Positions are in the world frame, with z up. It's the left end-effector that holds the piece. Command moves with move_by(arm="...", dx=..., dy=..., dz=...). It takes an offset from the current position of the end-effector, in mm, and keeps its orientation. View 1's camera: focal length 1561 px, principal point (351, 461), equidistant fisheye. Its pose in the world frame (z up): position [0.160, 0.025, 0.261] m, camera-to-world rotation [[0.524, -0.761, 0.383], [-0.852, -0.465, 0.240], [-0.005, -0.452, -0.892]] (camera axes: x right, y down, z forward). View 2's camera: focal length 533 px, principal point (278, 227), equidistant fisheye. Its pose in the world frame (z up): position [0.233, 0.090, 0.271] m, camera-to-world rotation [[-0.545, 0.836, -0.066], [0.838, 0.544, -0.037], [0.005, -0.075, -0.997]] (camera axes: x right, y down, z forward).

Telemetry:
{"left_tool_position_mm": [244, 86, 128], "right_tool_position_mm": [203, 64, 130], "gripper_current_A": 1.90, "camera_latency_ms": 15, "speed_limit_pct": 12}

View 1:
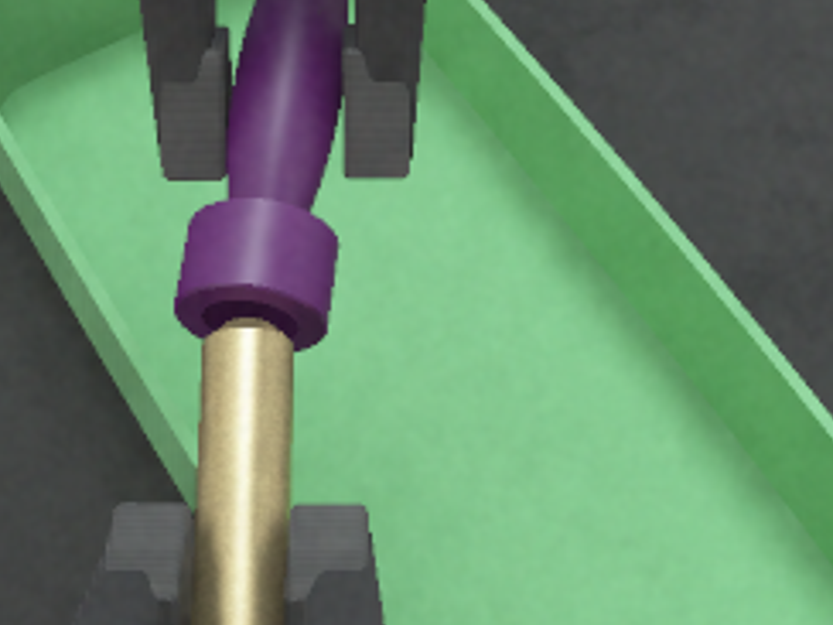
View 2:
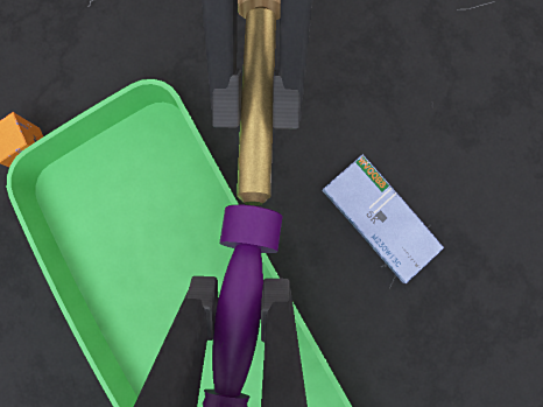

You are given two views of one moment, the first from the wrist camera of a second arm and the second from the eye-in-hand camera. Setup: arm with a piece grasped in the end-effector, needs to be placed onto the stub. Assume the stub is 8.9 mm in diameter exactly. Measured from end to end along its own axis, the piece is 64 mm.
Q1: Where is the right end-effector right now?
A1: [203, 64, 130]

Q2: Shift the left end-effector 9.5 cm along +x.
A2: move_by(arm="left", dx=95, dy=0, dz=0)

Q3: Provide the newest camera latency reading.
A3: 15 ms
